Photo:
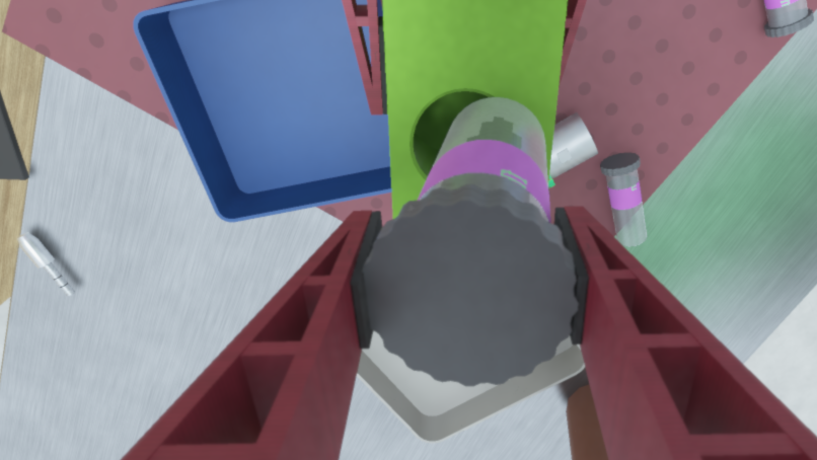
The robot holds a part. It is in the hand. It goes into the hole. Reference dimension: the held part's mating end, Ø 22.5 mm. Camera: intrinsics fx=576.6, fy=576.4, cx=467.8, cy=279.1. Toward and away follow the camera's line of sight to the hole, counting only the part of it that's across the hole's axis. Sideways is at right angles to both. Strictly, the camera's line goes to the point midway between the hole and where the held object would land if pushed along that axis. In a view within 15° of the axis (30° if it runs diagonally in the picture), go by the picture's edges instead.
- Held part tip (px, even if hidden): [496, 146]
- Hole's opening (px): [464, 144]
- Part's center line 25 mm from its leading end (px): [488, 185]
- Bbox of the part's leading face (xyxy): [452, 101, 540, 187]
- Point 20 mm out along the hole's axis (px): [476, 175]
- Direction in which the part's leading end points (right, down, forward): [0.10, -0.50, 0.86]
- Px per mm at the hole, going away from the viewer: 4.2
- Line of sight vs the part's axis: 17°
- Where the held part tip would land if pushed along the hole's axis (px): [493, 142]
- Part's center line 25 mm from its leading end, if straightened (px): [517, 188]
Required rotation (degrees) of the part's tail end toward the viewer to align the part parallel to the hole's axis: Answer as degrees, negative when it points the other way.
-7
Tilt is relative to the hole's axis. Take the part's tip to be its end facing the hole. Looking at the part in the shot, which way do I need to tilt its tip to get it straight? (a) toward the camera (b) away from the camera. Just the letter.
a
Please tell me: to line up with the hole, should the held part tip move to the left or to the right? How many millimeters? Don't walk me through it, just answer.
6.4 mm left
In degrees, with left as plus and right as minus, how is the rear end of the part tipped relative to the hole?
+11°
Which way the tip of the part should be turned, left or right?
It should be turned to the left.
